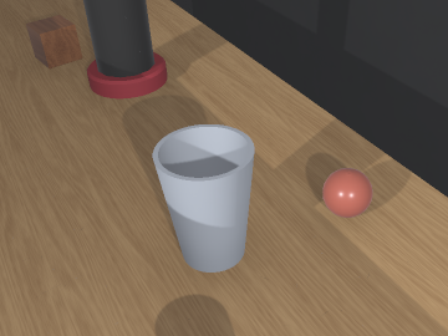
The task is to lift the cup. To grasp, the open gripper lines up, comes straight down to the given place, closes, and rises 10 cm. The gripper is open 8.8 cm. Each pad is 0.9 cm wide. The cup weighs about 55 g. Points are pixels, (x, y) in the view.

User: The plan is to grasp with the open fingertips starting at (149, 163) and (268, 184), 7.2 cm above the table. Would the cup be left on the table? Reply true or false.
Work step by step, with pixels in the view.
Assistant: Way in: clear.
The fingers overlap it by 2.0 cm from their tips.
Width at the pads: 6.7 cm
Once gripped, the pads press on it about 5° from head-on.
Weight: about 55 g
Center of mass: (209, 205), 0.4 cm horizontally from the middle of where it's gripped
The pads can hold that.
Answer: false
